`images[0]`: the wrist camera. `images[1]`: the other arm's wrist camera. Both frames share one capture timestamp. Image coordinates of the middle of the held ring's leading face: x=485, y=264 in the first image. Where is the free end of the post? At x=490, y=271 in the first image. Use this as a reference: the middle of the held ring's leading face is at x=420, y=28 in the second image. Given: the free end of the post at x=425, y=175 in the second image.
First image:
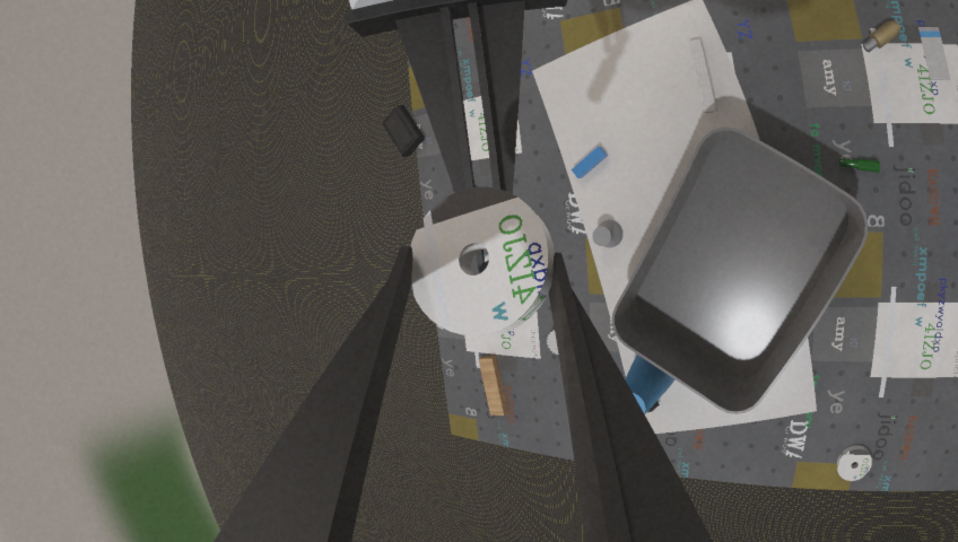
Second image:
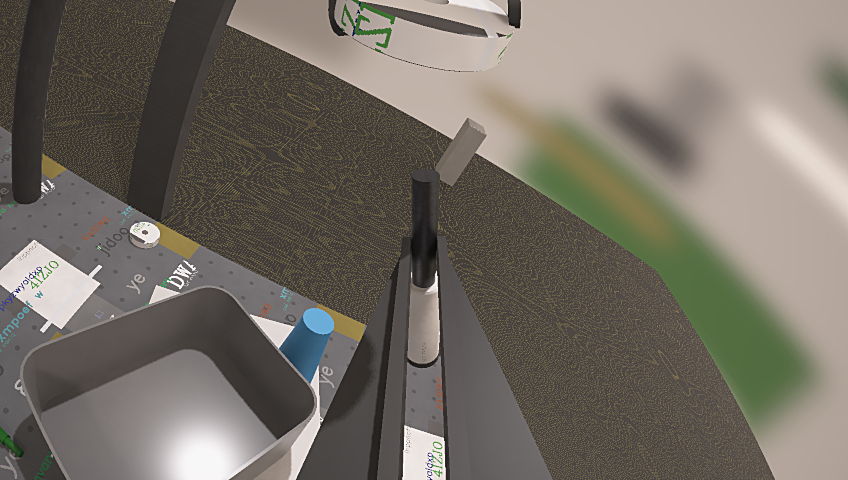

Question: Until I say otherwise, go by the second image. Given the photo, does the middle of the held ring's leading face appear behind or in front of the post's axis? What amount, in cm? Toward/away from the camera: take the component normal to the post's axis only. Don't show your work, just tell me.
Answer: In front, 0.38 cm

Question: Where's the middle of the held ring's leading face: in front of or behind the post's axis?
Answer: In front

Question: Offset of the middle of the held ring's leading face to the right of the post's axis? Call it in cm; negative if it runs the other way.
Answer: -0.20

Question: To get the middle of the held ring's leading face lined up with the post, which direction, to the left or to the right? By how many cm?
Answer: Right, 0.20 cm

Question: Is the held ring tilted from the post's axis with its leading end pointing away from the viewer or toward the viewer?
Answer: Away

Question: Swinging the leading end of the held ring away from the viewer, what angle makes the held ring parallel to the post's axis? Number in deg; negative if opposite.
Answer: -13.5
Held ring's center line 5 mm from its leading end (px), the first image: x=478, y=261
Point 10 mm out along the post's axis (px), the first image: x=487, y=272
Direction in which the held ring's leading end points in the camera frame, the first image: [0.37, 0.13, 0.92]
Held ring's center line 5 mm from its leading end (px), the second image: x=426, y=9
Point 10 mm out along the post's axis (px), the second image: x=426, y=141
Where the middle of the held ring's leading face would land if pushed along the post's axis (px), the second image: x=418, y=181
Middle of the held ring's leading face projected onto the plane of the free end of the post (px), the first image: x=494, y=260

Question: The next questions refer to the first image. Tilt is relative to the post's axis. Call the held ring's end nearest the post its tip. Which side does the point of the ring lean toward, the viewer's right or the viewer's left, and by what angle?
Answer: The viewer's right, 16.5°

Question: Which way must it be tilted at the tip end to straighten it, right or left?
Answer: left

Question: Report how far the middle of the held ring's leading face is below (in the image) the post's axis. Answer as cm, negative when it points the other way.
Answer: -0.40

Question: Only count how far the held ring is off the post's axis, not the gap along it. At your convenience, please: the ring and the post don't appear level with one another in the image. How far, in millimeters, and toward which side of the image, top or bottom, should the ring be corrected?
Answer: Toward the bottom, 4.0 mm

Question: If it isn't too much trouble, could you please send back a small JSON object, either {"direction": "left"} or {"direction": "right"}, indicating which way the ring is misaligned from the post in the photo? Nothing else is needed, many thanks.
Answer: {"direction": "right"}

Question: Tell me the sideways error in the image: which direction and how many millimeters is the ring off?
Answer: Right, 1.6 mm
